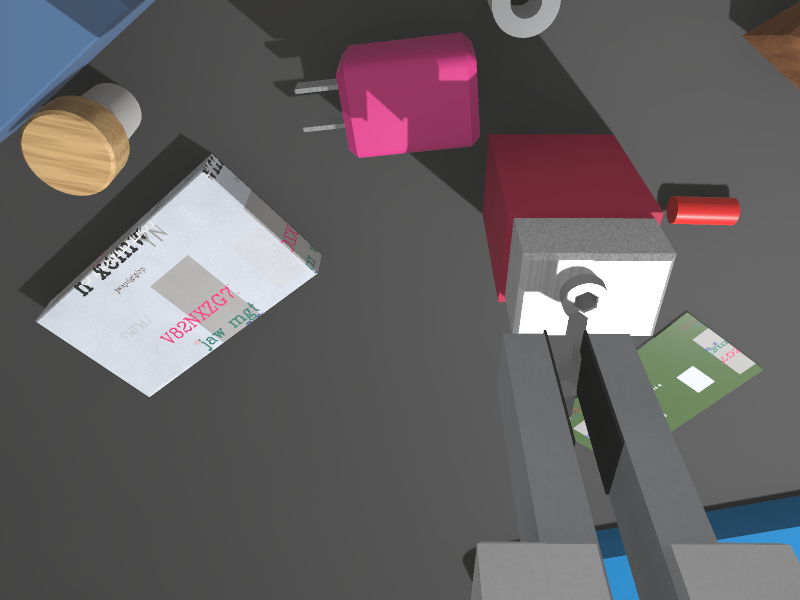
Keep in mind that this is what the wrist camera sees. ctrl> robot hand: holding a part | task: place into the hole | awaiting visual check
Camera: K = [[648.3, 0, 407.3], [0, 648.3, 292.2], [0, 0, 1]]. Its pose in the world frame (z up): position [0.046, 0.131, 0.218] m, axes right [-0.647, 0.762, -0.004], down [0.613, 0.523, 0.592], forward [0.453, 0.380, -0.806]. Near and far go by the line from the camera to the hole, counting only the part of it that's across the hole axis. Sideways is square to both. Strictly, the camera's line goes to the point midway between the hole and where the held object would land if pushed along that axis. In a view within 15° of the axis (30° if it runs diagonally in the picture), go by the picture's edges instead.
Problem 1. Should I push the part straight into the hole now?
No. Swing the part's back end 16° right and 7° away from the camera, pivoting on its tip. Shift the part 3.4 mm right and 3.3 mm toward the camera. Then slide it straight in.
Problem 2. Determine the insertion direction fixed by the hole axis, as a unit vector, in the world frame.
[0.00, 0.00, -1.00]
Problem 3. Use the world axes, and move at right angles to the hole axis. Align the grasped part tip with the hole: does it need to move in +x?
No
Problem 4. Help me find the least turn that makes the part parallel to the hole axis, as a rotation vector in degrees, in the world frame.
[-14, -11, 0]
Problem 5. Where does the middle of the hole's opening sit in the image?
(586, 302)
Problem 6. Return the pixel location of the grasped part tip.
(577, 319)
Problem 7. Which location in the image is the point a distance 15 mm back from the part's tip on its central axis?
(571, 355)
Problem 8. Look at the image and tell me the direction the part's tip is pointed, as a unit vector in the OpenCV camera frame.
[0.31, -0.56, 0.77]
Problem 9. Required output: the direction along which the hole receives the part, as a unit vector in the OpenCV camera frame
[0.00, -0.59, 0.81]
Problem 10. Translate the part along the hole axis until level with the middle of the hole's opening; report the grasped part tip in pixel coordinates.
(576, 315)
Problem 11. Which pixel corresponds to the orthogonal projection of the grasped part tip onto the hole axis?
(587, 306)
